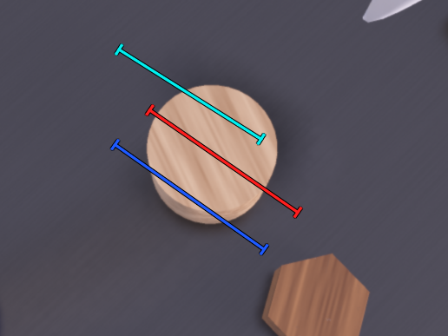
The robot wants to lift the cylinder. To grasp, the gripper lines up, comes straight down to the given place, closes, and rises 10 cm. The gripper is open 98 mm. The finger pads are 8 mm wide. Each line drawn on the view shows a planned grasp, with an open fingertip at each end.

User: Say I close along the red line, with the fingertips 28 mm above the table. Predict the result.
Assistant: It's held firmly, and lifts cleanly.
